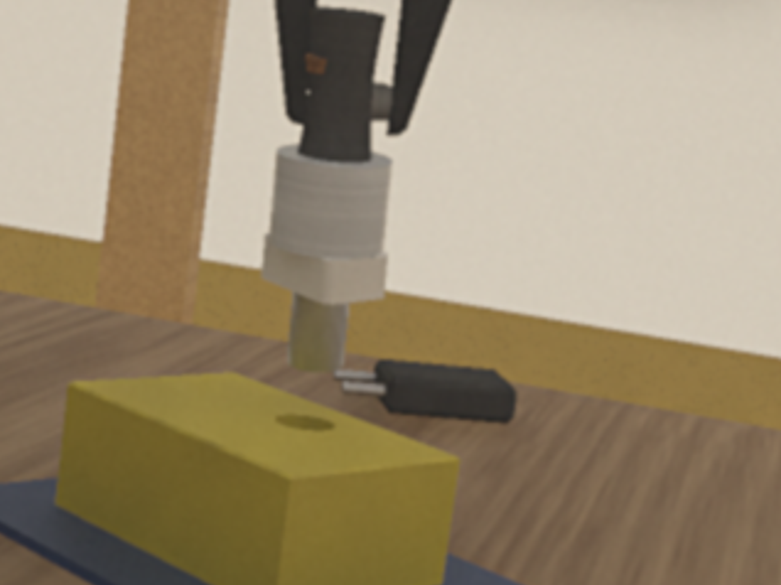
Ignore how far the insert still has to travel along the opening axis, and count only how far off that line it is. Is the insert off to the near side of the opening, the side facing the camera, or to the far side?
far
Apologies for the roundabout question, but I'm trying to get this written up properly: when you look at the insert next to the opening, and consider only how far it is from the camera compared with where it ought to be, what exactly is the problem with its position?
It's too far from the camera
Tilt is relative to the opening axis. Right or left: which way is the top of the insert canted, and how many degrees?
Left, 2 degrees
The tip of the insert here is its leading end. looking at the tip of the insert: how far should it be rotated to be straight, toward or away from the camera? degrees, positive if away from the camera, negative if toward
-6°
